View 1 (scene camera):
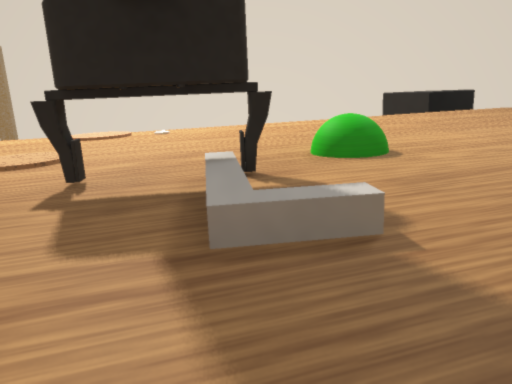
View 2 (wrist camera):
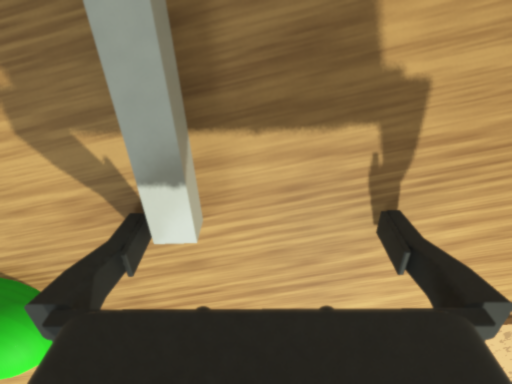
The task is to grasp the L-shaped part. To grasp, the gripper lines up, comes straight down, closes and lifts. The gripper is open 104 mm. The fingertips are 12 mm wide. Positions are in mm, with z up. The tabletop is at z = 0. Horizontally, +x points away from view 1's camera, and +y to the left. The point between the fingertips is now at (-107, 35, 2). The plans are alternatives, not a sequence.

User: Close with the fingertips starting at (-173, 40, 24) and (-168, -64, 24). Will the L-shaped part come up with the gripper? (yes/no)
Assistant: no

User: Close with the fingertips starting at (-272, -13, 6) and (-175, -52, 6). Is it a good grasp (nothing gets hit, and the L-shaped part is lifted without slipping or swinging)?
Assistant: Yes

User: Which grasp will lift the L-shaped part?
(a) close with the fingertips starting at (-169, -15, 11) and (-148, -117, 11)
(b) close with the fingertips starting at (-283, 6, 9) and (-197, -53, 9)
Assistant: (b)

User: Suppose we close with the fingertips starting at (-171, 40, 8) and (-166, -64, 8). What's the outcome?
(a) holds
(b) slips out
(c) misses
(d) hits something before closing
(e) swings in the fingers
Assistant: a

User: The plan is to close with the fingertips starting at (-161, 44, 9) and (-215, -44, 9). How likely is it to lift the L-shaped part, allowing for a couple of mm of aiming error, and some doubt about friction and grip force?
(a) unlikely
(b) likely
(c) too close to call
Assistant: a

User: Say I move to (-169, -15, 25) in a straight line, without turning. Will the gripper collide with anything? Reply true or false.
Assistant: false

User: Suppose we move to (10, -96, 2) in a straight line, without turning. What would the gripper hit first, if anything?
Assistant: The dome

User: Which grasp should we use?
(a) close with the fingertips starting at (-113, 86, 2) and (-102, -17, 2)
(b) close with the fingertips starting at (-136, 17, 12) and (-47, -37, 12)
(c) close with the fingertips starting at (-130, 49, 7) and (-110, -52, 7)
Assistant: (c)

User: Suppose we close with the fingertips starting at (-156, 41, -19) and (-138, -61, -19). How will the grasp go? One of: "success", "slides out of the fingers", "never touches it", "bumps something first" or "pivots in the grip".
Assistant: bumps something first

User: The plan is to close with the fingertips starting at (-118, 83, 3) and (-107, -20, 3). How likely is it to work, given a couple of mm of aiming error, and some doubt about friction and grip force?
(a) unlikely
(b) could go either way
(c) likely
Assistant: b
